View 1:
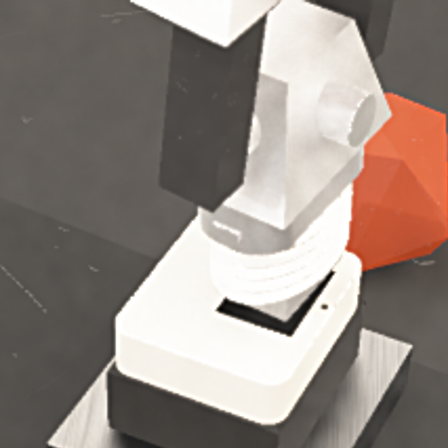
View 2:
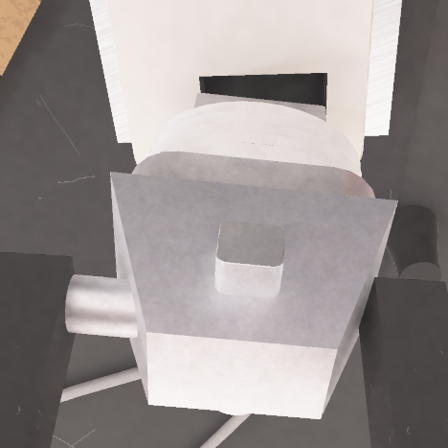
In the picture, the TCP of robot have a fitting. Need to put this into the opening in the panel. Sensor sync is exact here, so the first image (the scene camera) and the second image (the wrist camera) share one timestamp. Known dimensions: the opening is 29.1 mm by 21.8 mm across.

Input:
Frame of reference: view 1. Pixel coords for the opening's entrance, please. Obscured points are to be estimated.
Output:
[276, 291]

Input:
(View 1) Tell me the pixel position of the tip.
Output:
[279, 276]

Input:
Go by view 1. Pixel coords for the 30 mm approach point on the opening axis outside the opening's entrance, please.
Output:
[282, 199]

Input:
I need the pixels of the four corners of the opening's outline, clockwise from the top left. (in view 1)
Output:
[261, 247], [336, 271], [291, 338], [214, 311]

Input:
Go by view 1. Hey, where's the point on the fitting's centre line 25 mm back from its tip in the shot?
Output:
[282, 200]

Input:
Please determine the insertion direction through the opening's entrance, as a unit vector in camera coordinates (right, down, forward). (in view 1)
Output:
[-0.04, 0.67, 0.74]

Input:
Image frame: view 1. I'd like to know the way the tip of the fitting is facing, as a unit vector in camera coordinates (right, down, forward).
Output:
[-0.01, 0.65, 0.76]

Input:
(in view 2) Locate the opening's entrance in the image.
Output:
[264, 117]

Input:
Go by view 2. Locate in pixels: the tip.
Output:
[257, 138]

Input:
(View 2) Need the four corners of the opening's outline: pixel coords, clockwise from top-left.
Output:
[198, 76], [327, 72], [324, 155], [207, 158]

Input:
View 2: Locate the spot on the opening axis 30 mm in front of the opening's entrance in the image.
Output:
[265, 192]

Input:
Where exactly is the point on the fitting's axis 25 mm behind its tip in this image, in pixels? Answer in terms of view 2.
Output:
[252, 203]

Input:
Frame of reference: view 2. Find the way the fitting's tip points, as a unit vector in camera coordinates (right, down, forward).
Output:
[0.03, -0.69, 0.73]

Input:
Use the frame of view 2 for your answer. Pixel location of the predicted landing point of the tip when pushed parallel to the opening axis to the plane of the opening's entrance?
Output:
[257, 123]

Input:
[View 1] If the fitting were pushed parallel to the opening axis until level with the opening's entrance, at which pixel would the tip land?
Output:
[278, 296]

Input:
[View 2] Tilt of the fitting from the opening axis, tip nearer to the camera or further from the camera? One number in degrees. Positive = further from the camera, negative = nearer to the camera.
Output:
0.6

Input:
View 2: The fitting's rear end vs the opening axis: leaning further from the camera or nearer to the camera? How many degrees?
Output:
0.6° nearer

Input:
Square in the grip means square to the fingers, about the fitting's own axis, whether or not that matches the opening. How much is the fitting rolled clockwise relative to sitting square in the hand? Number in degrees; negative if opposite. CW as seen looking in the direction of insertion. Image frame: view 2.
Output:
0.0

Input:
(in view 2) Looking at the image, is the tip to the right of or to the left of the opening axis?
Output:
Left

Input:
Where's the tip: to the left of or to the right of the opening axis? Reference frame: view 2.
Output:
Left

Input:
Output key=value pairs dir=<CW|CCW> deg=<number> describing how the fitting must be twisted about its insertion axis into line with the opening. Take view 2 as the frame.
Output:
dir=CCW deg=7.2

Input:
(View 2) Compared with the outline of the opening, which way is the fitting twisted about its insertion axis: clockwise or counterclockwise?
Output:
It's twisted clockwise.

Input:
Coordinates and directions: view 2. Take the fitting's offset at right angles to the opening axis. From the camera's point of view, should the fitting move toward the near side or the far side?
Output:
Toward the near side.

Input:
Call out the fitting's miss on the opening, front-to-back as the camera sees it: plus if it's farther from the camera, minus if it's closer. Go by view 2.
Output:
+1.4 mm
